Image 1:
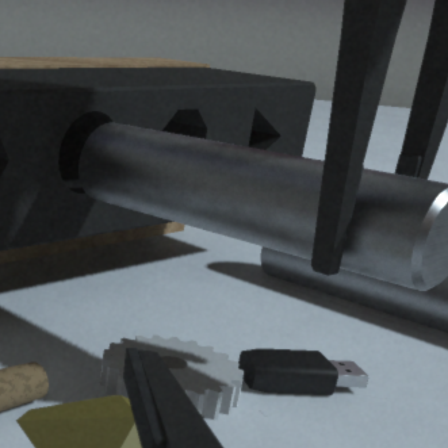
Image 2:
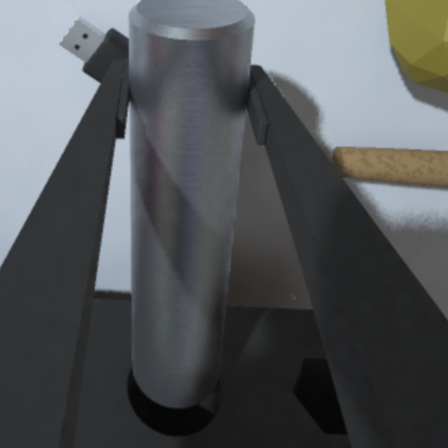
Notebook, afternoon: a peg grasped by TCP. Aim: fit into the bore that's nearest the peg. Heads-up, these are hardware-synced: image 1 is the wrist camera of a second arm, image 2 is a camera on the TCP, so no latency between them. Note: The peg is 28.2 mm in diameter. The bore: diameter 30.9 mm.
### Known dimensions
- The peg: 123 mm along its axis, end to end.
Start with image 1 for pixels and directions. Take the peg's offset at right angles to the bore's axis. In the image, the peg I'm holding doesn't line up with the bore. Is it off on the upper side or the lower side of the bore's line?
lower
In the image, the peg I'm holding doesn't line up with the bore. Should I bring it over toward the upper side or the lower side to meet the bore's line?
upper
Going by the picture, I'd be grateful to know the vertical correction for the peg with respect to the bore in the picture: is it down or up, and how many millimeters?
Up, 1.5 mm
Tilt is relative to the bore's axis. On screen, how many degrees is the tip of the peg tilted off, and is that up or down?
1.6°, down
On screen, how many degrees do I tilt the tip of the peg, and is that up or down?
1.6°, up
